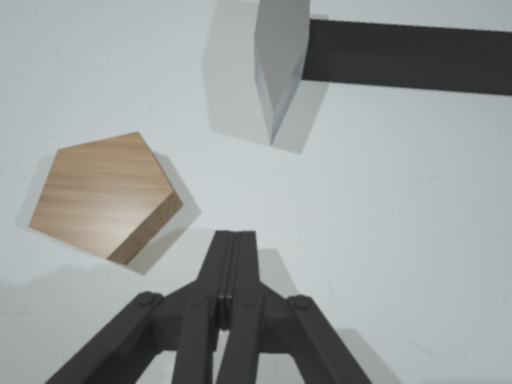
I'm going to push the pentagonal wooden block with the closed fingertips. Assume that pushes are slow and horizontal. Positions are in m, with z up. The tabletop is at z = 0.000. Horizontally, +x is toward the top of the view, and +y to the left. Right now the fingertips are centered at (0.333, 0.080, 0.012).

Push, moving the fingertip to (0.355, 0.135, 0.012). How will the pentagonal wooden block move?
It slides along with almost no turn.

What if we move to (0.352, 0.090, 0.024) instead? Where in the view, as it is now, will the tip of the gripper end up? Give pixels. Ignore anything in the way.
(213, 196)

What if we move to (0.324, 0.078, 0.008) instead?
(241, 267)
